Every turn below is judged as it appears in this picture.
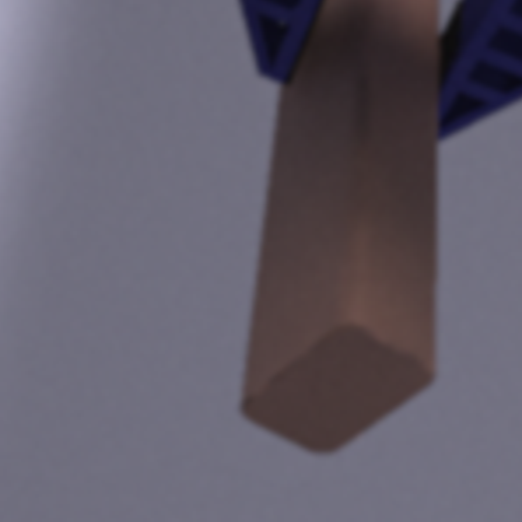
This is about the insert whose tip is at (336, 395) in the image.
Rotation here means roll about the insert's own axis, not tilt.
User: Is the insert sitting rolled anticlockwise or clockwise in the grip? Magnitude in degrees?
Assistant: clockwise, 19°
